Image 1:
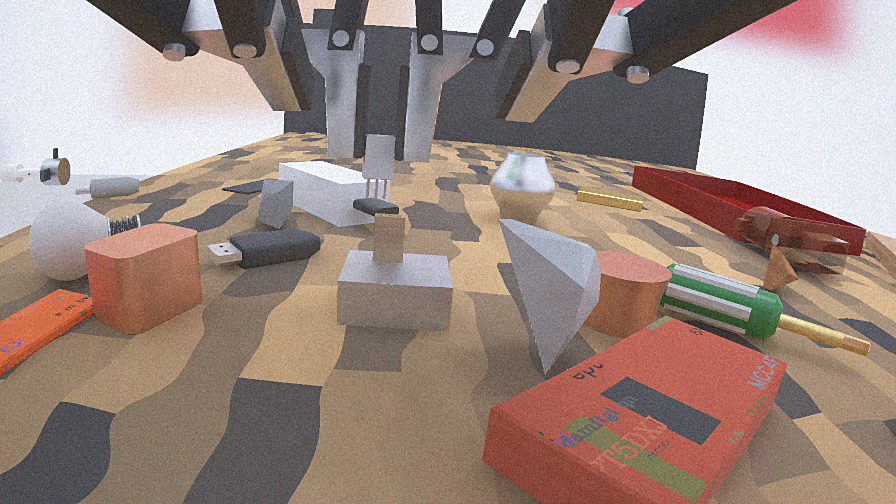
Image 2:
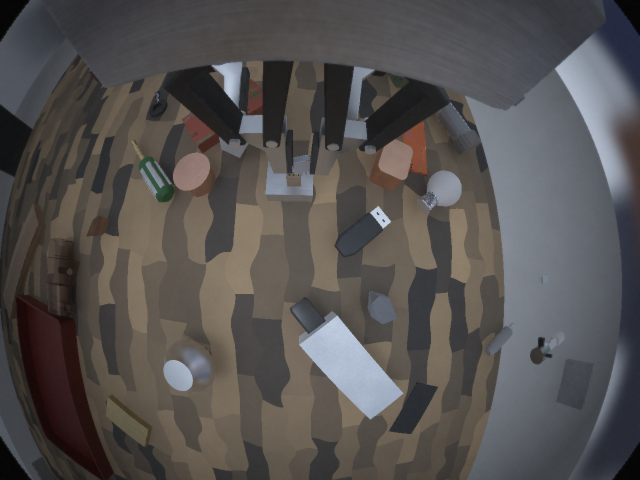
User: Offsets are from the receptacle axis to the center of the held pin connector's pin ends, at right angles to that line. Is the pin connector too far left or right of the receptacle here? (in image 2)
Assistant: right

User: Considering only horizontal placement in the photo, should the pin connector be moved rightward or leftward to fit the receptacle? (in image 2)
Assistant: It should be moved leftward.

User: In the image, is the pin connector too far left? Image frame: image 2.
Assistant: No

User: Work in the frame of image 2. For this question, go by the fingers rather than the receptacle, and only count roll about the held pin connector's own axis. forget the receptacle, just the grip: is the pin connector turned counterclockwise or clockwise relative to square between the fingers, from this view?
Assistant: counterclockwise

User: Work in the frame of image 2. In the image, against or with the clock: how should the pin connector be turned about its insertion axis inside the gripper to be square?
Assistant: with the clock

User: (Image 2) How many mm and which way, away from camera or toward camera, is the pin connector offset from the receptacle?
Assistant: 2.3 mm toward the camera.

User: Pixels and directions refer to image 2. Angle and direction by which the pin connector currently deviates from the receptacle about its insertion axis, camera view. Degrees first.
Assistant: 14° counterclockwise
